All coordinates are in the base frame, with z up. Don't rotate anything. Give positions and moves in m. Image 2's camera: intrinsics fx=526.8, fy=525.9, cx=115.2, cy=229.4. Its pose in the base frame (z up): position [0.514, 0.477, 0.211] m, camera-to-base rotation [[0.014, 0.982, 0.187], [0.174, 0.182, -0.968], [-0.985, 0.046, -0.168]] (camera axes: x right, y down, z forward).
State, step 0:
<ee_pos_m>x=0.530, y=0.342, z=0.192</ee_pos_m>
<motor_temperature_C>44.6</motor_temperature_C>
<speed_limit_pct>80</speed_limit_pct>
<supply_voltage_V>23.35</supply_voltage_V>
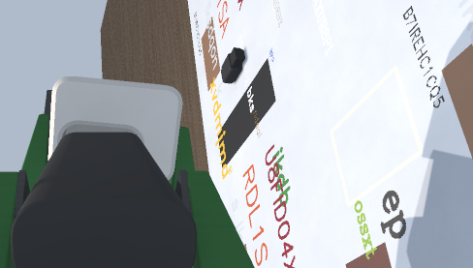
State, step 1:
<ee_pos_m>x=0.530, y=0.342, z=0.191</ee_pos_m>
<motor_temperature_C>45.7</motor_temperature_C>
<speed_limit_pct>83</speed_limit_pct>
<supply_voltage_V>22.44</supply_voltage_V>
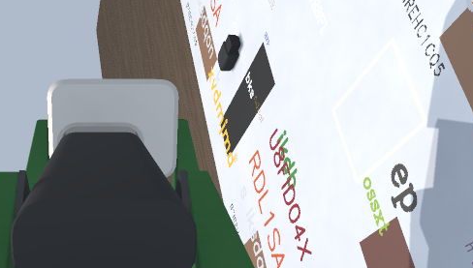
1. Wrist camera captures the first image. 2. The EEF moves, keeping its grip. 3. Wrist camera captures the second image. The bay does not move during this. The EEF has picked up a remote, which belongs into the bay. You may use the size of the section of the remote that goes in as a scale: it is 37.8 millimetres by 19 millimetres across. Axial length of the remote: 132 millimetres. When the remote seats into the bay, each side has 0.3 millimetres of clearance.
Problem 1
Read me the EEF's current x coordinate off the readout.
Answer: 0.530
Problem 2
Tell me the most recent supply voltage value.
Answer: 22.44 V
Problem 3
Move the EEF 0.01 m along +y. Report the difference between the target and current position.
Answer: x=0.000, y=0.010, z=0.000
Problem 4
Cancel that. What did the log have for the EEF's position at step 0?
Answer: x=0.530, y=0.342, z=0.192
